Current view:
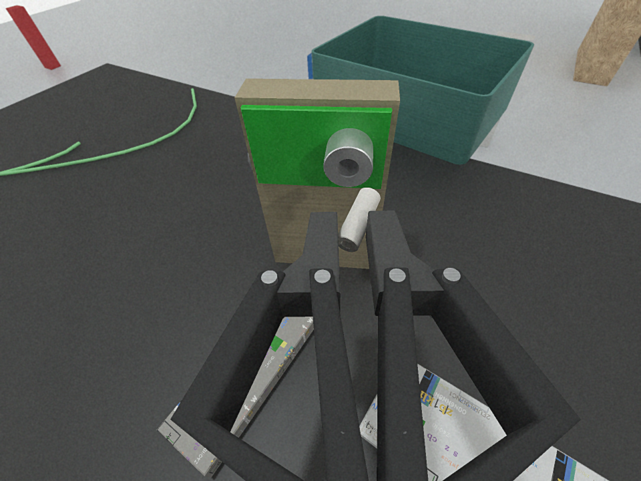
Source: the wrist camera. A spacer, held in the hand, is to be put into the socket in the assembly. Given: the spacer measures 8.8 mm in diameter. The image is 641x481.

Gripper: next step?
Tilt the spacer's rear end 18° right and 5° towards the camera, pivoting on its tip. Move the spacer 9.7 mm left. Then push it straight in.
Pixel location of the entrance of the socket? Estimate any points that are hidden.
(347, 168)
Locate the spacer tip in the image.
(369, 195)
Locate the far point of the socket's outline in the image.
(347, 177)
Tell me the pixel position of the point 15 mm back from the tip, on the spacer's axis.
(356, 223)
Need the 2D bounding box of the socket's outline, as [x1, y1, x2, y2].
[336, 159, 359, 177]
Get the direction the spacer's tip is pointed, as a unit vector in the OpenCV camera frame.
[0.41, -0.76, 0.50]
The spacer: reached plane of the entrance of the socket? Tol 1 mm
no
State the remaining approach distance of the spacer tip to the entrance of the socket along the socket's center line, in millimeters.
17.0 mm
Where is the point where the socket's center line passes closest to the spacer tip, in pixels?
(345, 194)
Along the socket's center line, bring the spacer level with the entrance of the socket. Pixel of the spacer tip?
(370, 169)
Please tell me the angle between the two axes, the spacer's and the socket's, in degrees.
19
